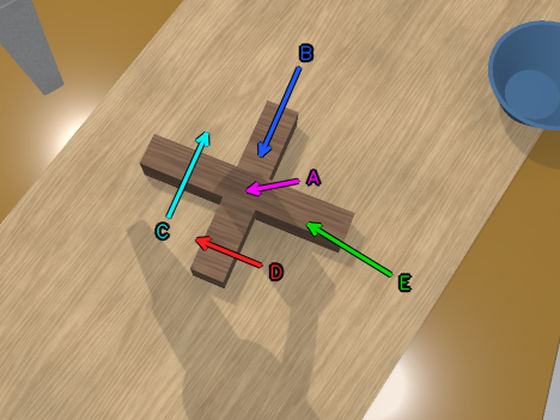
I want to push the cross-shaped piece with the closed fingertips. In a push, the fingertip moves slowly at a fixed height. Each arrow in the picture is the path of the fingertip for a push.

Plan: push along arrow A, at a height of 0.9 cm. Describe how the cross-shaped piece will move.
It slides along with almost no turn.

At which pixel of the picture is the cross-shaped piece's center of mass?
(246, 193)

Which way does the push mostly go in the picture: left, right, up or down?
left
